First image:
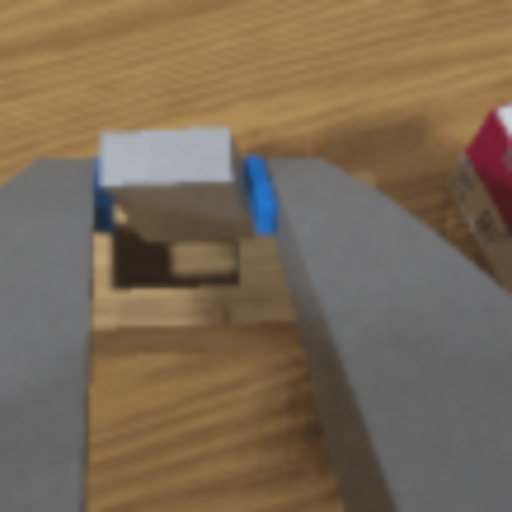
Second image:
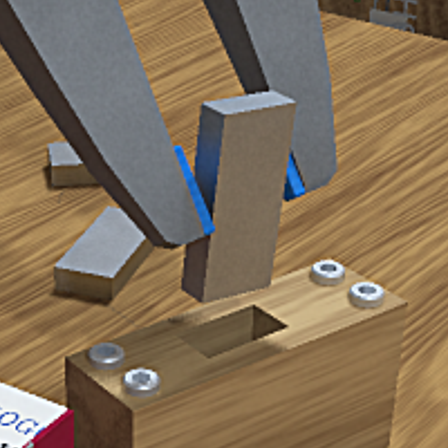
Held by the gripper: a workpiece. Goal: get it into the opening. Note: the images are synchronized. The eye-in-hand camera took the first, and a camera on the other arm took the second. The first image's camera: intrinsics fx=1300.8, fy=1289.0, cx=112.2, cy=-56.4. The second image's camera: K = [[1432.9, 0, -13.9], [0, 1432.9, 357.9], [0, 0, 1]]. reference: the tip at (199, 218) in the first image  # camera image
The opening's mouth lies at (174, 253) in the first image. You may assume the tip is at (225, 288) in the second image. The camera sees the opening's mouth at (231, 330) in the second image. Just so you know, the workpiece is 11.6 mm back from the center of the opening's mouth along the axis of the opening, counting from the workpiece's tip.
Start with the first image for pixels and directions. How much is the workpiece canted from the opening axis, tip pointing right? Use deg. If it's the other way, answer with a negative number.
5.5
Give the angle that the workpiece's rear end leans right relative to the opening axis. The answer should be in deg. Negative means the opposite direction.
-5.5
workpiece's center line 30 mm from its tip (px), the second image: (245, 129)
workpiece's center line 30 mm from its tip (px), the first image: (170, 166)
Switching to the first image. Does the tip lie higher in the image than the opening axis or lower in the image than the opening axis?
higher
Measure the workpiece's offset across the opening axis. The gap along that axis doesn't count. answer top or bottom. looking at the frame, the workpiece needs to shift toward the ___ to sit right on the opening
bottom
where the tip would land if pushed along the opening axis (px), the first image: (201, 235)
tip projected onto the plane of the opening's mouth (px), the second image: (222, 343)
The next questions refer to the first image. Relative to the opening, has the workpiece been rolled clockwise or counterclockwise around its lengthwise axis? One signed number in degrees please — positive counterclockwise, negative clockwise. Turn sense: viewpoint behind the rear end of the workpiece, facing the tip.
-1.2
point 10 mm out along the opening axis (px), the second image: (234, 283)
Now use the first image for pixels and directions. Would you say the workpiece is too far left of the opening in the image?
No
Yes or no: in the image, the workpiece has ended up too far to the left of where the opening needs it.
No
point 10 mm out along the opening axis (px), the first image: (171, 239)
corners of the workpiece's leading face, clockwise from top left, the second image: (180, 289), (247, 272), (270, 286), (202, 303)
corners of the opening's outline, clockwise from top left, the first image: (109, 221), (236, 216), (241, 285), (110, 290)
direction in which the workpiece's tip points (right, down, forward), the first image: [0.18, 0.40, 0.90]
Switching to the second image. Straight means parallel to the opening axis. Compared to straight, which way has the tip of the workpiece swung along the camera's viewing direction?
Toward the camera
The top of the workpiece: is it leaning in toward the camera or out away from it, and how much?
Out away from the camera, 3.8 degrees
